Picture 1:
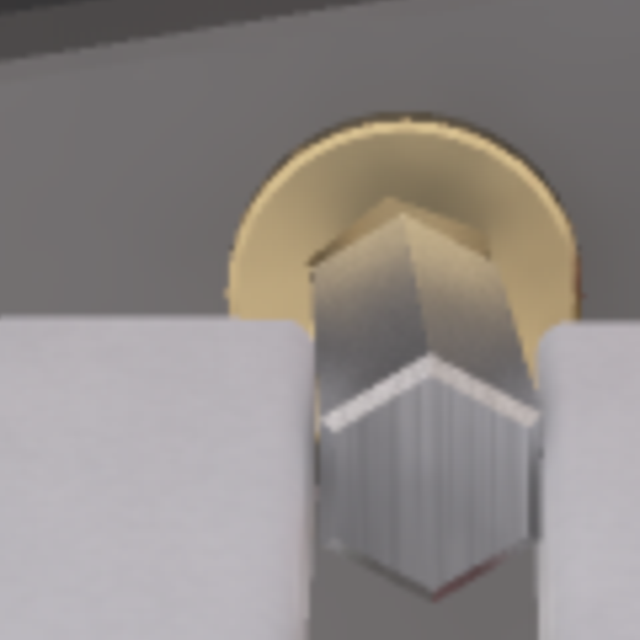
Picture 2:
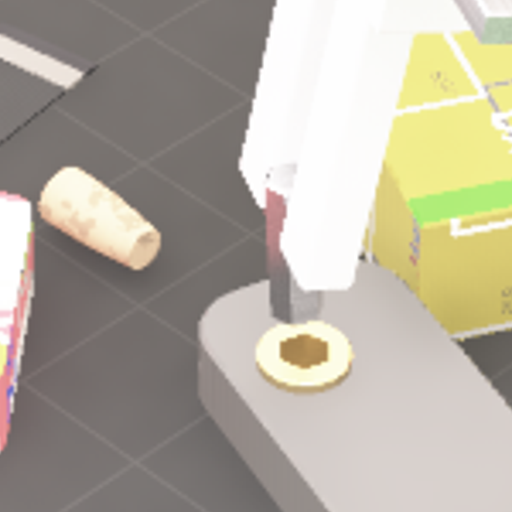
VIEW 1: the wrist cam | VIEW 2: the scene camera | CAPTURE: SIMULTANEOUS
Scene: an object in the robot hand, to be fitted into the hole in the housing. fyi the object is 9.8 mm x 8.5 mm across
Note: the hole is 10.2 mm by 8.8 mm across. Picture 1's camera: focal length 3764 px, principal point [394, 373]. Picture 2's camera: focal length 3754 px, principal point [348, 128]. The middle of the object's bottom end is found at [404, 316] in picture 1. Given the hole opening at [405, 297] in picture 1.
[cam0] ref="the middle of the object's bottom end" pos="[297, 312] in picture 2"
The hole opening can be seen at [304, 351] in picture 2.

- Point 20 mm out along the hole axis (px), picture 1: [400, 413]
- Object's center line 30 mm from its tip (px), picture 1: [431, 479]
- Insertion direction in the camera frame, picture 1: [0.01, -0.27, 0.96]
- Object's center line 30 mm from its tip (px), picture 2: [290, 178]
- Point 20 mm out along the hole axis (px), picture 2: [307, 266]
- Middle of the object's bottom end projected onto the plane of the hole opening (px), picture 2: [296, 352]
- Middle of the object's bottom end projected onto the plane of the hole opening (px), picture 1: [406, 265]
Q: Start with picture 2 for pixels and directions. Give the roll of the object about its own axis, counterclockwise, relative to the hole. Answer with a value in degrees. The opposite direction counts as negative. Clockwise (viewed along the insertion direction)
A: -9
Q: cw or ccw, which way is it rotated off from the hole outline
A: cw
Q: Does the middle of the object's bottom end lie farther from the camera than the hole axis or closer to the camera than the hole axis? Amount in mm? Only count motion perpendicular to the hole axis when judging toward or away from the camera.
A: Closer, 0.5 mm
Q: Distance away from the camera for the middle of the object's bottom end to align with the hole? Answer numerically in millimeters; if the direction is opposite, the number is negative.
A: +0.5
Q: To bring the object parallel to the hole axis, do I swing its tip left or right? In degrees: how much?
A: Left, 4°
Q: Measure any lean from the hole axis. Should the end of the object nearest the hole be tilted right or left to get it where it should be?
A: left
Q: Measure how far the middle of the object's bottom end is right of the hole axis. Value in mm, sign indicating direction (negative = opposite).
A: -1.5
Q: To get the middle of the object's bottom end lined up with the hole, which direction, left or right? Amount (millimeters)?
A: Right, 1.5 mm
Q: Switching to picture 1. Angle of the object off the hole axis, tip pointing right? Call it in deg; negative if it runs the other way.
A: -3
